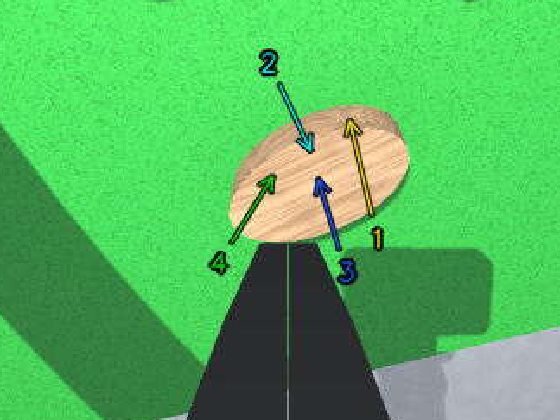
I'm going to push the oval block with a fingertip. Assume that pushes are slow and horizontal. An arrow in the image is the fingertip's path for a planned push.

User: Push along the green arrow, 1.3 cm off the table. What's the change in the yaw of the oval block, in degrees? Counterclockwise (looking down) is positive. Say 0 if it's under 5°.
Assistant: -20
